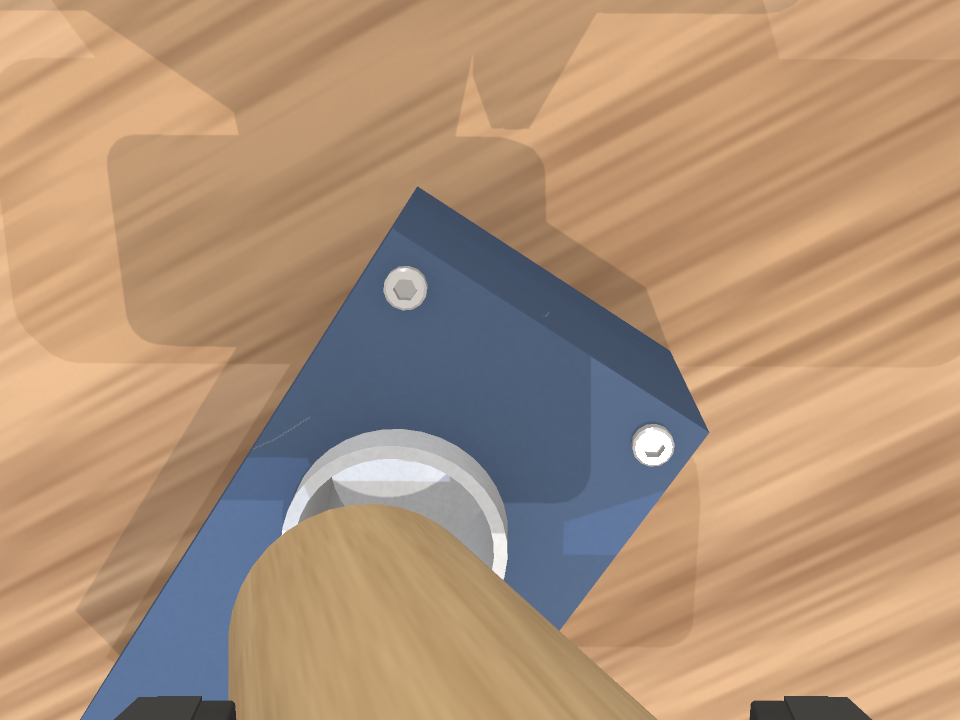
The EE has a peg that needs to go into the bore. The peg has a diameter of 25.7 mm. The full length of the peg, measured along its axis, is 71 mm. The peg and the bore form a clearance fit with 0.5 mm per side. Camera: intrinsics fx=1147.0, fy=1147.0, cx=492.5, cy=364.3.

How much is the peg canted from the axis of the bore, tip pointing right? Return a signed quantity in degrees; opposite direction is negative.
-10
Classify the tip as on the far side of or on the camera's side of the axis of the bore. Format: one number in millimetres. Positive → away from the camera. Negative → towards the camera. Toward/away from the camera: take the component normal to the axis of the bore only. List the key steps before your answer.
Tip at (362, 631), bore at (394, 552)
Gap along the axis ≈ 39.6 mm
Pushed straight in, it lands at (400, 477)
Its miss has a component of 74.1 px towards the camera
Scale that way ≈ 6.96 px/mm
Offset = 74.1 / 6.96 = 10.6 mm
Answer: -10.6
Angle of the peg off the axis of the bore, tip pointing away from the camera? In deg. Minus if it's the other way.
18
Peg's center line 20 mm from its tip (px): (391, 695)
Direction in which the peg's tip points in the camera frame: [-0.23, -0.03, 0.97]
